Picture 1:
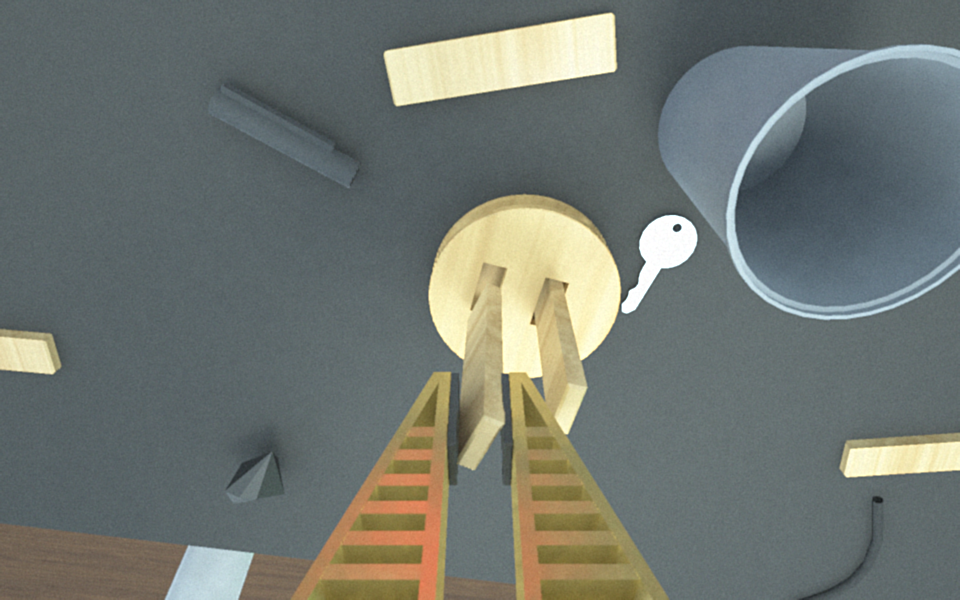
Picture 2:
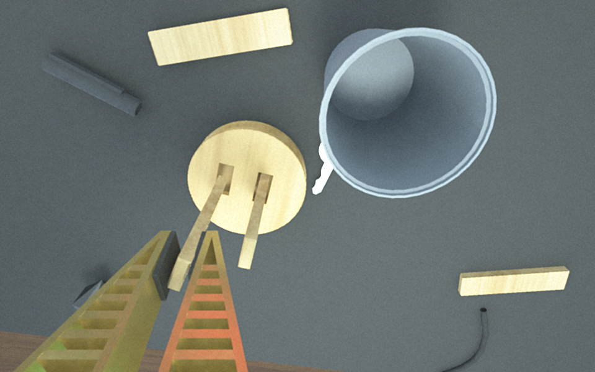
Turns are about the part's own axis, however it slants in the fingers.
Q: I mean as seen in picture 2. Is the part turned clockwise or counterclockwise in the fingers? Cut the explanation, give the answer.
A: Clockwise

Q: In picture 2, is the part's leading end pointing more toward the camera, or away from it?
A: Away
